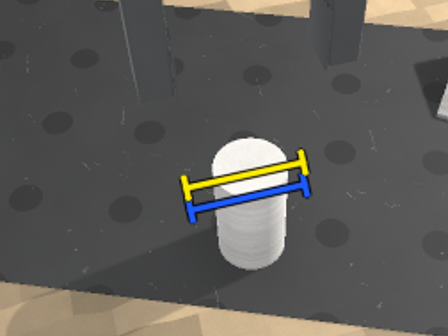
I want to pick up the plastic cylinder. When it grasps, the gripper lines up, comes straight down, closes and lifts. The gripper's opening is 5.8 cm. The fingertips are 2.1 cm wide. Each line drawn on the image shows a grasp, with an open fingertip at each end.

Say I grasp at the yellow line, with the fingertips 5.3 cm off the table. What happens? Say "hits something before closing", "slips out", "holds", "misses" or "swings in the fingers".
holds
